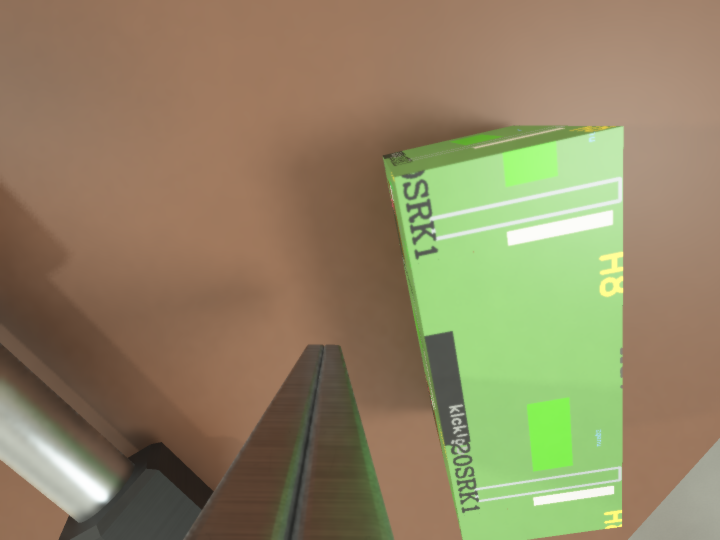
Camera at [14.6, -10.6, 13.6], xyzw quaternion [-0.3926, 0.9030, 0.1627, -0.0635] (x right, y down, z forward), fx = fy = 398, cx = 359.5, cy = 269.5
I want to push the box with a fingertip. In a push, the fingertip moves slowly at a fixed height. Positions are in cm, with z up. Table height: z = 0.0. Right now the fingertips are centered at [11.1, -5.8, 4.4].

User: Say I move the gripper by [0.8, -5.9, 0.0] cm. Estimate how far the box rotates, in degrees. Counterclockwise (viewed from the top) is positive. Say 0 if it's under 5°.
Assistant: -23

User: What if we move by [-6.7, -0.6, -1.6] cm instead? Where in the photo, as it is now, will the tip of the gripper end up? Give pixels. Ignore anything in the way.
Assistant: [481, 446]

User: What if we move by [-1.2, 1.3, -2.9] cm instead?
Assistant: [329, 354]

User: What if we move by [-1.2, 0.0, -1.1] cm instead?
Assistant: [355, 360]
